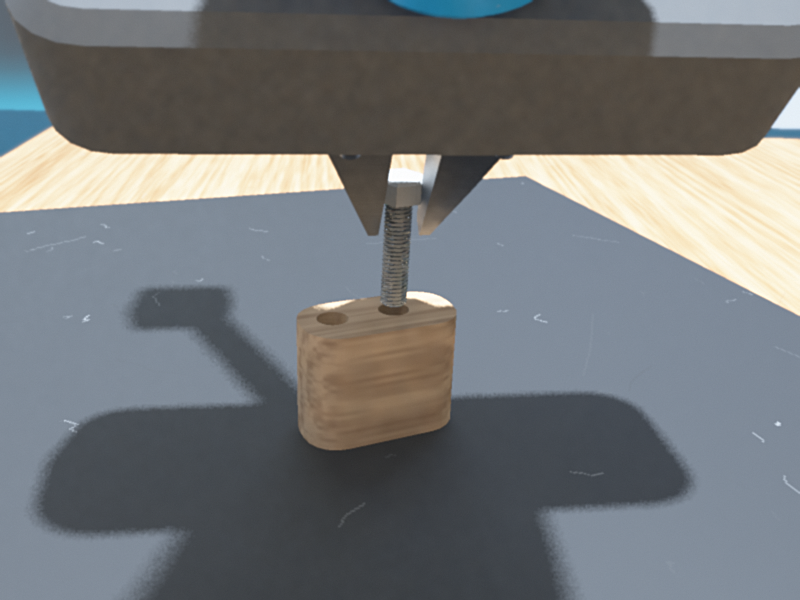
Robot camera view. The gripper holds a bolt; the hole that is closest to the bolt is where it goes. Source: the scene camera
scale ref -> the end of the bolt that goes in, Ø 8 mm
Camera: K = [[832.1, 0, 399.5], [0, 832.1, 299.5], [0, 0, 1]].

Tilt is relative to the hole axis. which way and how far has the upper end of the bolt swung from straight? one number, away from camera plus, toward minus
-5°
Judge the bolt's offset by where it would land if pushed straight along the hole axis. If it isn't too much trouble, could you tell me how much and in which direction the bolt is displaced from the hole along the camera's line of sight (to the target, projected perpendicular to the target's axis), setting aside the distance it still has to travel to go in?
1.4 mm away from the camera
